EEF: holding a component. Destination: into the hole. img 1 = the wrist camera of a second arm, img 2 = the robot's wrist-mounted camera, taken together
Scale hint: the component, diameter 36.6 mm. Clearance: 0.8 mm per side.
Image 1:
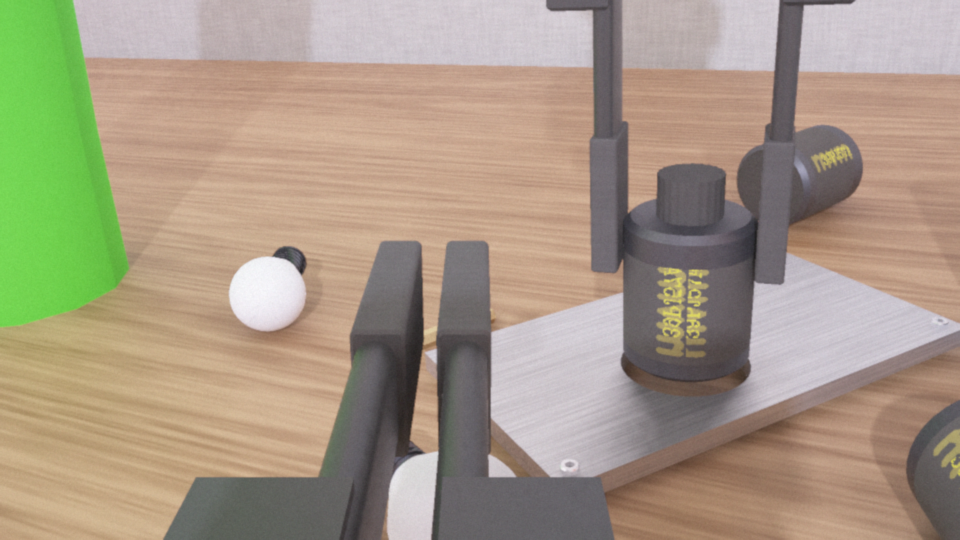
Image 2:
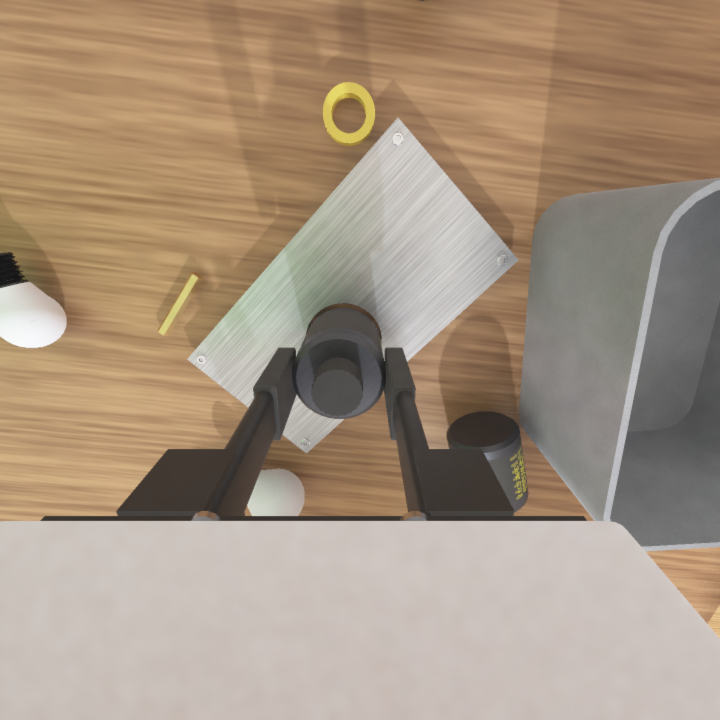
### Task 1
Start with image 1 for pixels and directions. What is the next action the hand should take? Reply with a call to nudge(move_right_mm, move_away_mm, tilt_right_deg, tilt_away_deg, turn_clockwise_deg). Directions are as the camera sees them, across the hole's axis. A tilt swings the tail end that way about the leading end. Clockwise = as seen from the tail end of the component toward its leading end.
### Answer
nudge(0.0, 0.5, 0, 0, 0)
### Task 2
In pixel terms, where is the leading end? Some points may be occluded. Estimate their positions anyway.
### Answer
(685, 353)
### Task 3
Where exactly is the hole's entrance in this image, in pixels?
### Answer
(684, 362)
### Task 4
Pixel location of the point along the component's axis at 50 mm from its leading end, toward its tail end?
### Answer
(690, 194)
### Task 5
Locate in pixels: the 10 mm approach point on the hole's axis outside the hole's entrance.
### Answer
(685, 332)
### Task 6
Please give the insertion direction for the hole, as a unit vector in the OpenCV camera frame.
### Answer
[0.06, 0.91, 0.40]
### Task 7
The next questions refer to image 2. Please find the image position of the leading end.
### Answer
(343, 343)
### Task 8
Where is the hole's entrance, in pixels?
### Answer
(343, 340)
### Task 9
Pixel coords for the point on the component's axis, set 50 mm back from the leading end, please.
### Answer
(337, 386)
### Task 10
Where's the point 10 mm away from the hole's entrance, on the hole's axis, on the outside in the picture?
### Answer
(342, 347)
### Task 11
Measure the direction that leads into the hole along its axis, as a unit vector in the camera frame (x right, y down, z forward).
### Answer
[0.00, -0.35, 0.94]
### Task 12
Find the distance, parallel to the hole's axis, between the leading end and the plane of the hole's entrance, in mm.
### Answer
3.2 mm
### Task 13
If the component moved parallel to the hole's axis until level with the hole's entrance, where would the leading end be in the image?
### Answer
(343, 341)
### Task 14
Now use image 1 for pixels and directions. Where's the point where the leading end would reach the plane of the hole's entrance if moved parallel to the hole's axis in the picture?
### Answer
(684, 363)
